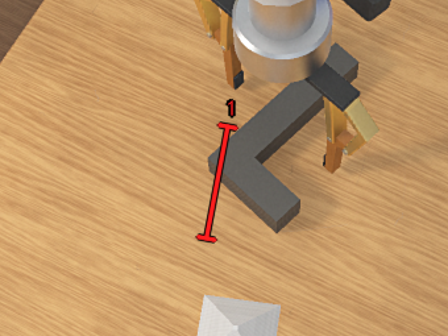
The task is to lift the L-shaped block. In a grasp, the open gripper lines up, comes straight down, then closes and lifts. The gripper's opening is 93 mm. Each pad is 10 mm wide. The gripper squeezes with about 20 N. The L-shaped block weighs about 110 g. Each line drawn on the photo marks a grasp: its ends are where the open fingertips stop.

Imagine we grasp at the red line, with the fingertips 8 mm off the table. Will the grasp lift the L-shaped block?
No.
